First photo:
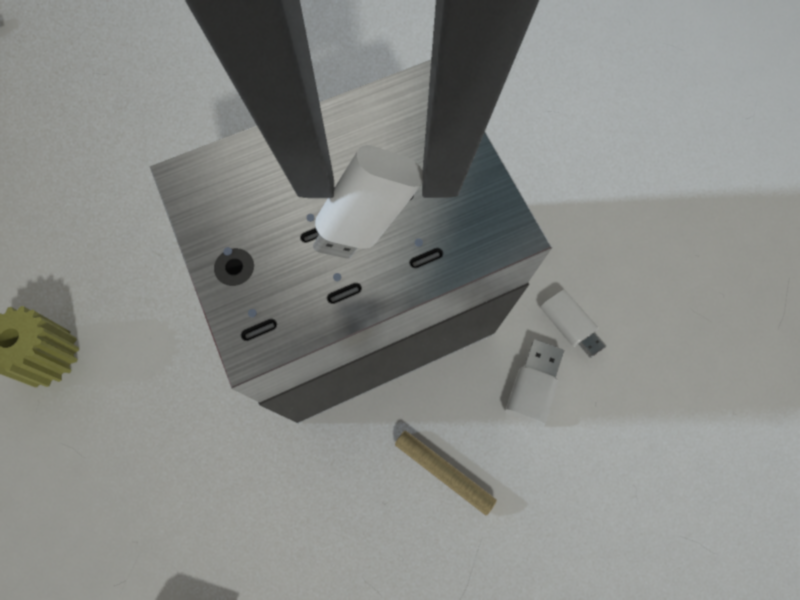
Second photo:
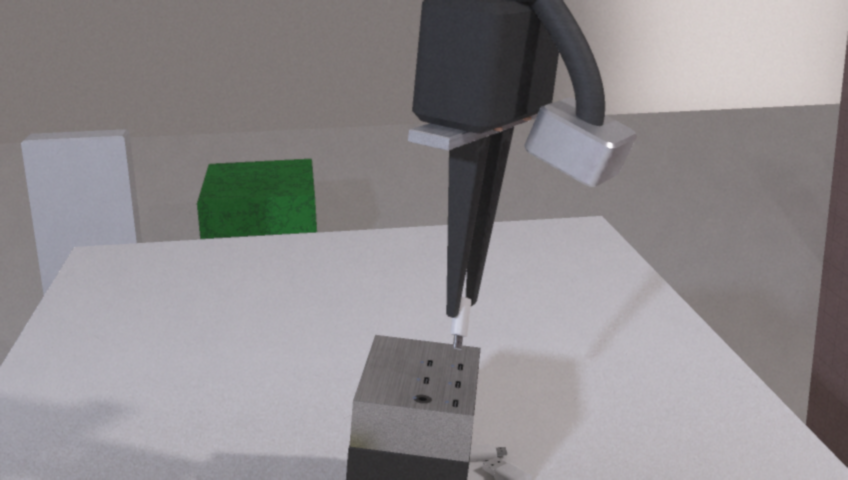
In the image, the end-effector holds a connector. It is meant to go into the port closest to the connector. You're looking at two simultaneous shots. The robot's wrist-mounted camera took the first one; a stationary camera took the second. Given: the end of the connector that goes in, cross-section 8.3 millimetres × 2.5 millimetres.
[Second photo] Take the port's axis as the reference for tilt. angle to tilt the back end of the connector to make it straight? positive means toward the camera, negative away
+30°

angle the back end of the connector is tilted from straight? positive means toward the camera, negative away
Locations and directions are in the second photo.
-30°

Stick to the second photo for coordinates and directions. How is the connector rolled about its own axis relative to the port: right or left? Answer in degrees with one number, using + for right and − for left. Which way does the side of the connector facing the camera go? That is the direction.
-24

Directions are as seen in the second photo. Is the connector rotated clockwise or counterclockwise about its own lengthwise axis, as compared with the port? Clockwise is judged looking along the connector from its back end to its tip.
Clockwise

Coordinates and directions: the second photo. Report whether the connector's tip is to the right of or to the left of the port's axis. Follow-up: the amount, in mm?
2.5 mm left

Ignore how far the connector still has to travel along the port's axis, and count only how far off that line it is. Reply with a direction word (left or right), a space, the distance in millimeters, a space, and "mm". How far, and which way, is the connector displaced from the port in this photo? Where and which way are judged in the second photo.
left 2.5 mm

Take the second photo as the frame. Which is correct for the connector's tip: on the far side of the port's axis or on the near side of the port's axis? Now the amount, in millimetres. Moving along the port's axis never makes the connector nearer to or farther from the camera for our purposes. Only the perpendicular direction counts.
0.4 mm to the far side

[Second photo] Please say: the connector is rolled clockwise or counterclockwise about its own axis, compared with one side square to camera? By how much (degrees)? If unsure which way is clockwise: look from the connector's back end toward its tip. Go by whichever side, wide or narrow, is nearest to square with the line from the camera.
Unclear from this view: somewhere between 50° clockwise and 20° clockwise. A closer look or another angle would help.
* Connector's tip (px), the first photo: (332,251)
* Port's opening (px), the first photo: (344,293)
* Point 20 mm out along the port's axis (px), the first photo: (335,263)
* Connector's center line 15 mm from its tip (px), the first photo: (362,207)
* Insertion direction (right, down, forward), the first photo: [0.00, 0.29, 0.96]
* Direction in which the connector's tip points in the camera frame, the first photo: [-0.46, 0.46, 0.76]
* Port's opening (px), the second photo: (458,384)
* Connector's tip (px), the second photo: (457,348)
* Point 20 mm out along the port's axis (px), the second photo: (461,350)
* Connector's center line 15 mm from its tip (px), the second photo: (460,320)
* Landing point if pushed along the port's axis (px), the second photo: (453,383)
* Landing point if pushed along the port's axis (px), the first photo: (341,283)
